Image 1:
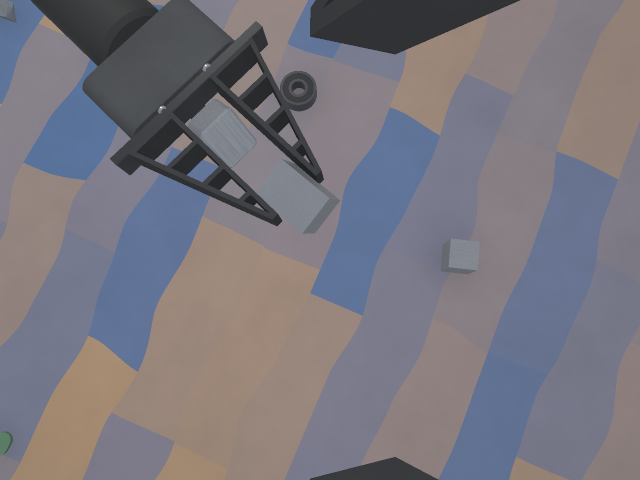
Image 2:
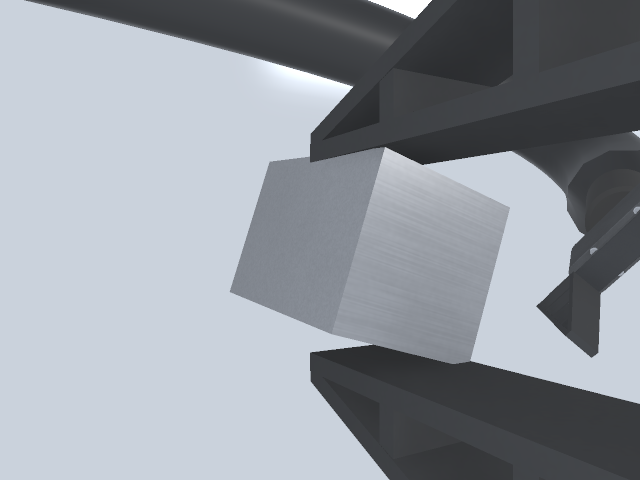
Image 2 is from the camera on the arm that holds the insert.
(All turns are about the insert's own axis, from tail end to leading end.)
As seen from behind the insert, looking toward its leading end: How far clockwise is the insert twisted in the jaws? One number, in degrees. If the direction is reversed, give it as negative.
16.8
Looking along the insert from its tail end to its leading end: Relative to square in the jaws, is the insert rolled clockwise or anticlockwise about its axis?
clockwise
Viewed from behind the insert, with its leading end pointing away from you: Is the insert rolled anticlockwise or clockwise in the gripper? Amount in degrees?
16.8 deg clockwise
